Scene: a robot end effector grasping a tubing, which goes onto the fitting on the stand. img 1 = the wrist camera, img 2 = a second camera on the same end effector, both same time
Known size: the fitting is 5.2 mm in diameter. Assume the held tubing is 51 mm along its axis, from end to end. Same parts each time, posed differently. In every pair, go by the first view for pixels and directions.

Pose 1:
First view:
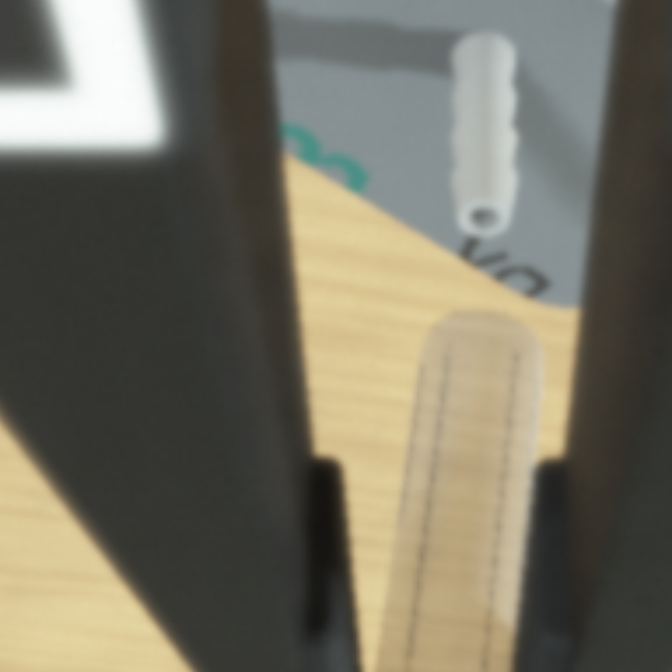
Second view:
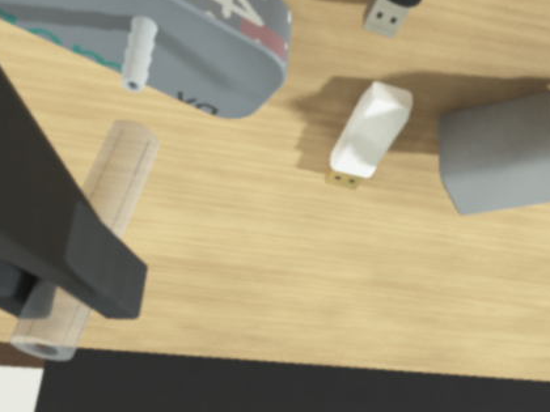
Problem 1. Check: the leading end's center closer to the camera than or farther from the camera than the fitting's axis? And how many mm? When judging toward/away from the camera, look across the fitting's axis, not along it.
Farther, 5.2 mm

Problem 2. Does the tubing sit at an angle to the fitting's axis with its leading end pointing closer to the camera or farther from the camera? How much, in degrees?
Farther, 9.4 degrees

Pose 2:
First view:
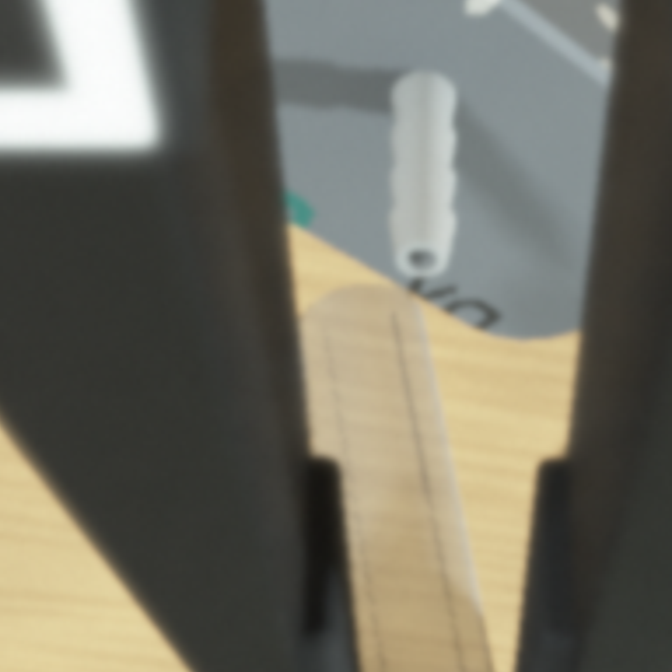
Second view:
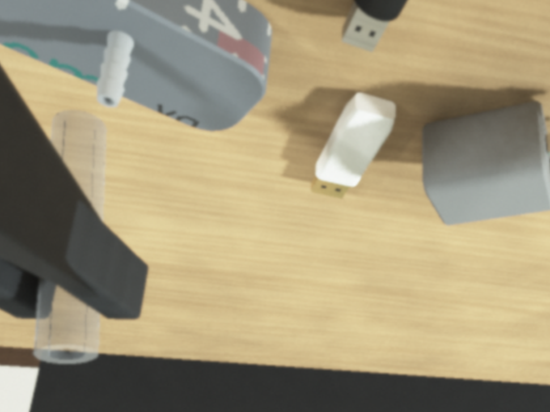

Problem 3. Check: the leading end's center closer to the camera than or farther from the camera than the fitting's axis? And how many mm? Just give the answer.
Farther, 0.4 mm

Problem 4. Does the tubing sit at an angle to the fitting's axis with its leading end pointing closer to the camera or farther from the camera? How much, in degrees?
Farther, 2.9 degrees

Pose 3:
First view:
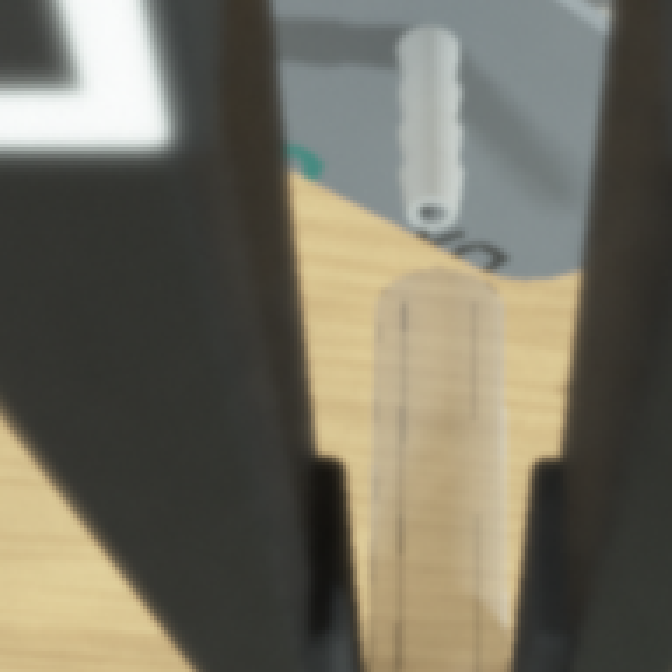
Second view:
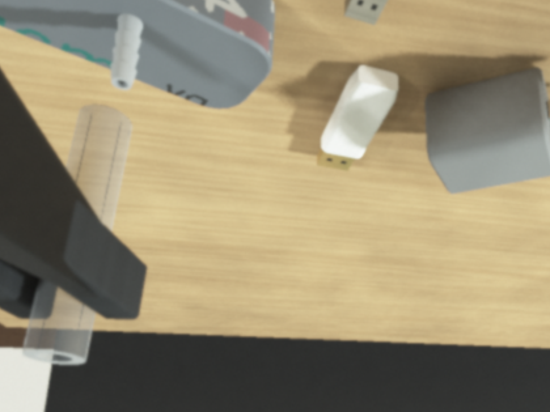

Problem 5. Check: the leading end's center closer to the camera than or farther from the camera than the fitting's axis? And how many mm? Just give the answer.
Closer, 4.3 mm

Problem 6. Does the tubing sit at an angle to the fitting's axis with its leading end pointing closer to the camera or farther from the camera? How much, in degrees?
Farther, 2.9 degrees

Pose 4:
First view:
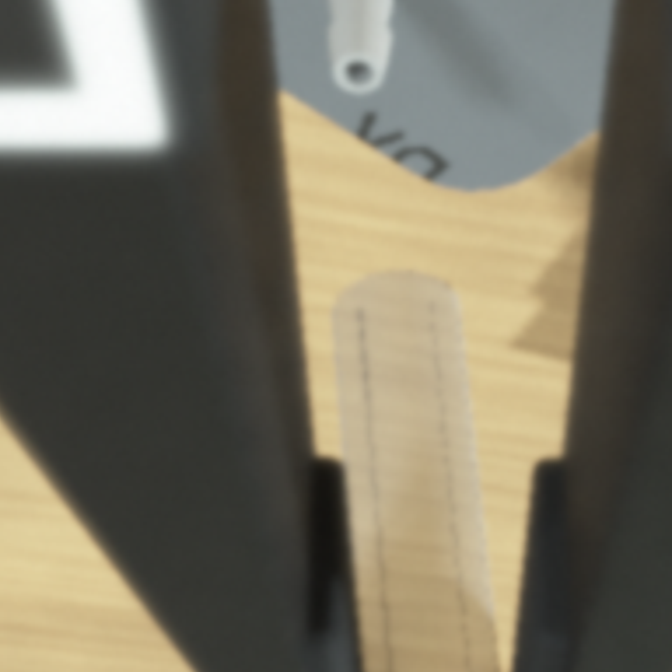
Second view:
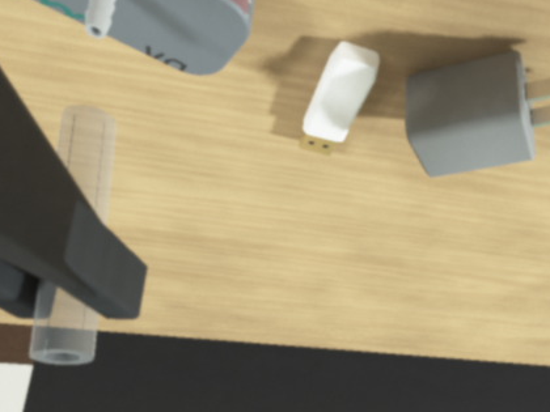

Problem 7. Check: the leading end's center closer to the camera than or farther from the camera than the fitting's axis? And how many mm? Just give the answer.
Closer, 0.4 mm

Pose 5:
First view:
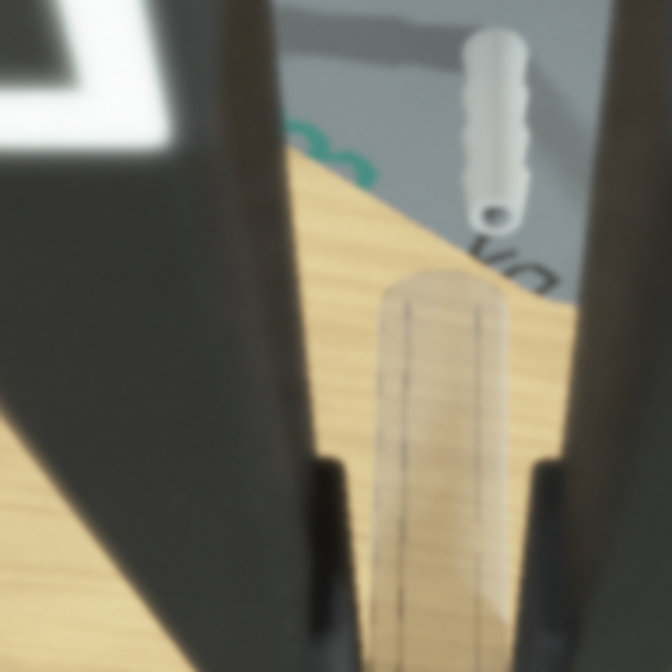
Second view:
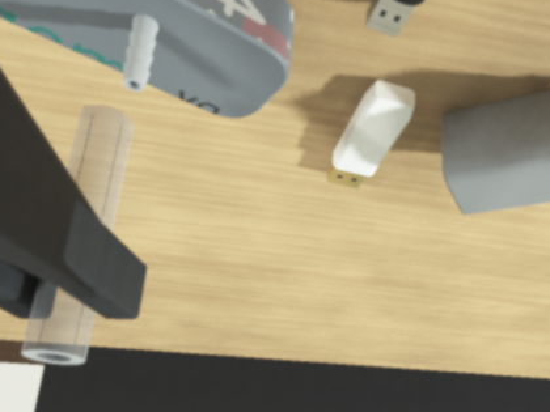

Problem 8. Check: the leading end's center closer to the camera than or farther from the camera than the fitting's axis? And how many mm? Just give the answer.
Farther, 0.2 mm

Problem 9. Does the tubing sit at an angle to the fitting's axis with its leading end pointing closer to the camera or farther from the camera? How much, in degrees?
Farther, 0.4 degrees
